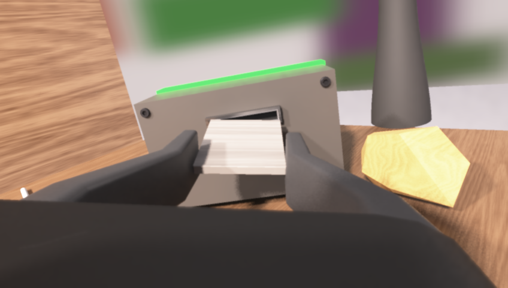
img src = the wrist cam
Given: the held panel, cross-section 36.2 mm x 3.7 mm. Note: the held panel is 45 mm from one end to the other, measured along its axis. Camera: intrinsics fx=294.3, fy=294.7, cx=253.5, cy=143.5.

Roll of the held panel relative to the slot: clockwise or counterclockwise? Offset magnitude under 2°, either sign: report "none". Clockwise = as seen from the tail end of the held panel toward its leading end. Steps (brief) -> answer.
Across its leading end, its midline runs from [211, 122] to [279, 123]
Matched to the slot, that would run from [212, 128] to [279, 117]
So it's rolled about 10° clockwise
Final answer: clockwise
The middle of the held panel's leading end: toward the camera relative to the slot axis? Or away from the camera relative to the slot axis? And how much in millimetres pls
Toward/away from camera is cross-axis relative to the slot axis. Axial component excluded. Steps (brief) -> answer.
Leading end at [245, 123], slot at [243, 120]
Gap along the axis ≈ 5.6 mm
Pushed straight in, it lands at [246, 120]
Its miss has a component of 1.1 px toward the camera
Scale that way ≈ 1.78 px/mm
Offset = 1.1 / 1.78 = 0.6 mm
Final answer: toward, 0.6 mm
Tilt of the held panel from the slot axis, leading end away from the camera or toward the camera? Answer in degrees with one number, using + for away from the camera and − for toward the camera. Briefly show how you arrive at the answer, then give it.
If it were straight, the held panel would be seen about 16° from end-on
It's seen about 24° from end-on
Its tail end leans 24 - 16 = 8° away from the camera, so its leading end points toward the camera
Final answer: -8
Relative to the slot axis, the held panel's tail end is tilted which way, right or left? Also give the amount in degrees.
right, 5°
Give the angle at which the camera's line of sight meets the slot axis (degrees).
15°
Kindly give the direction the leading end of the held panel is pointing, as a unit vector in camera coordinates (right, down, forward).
[0.03, -0.47, 0.88]
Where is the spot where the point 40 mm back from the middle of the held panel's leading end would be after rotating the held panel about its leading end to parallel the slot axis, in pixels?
[236, 148]
